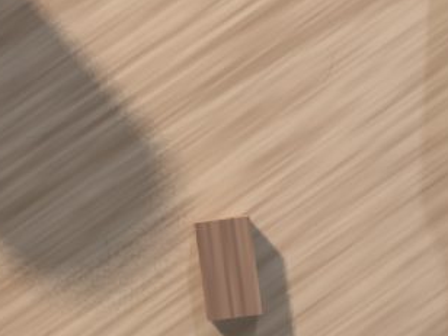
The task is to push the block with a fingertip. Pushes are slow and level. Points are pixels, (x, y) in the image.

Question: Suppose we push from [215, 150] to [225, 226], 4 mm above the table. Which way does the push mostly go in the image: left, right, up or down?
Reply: down

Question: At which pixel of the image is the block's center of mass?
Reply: [227, 266]

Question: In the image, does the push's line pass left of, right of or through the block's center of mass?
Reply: Through it

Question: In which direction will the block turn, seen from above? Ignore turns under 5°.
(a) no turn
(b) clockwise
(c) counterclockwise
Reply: a
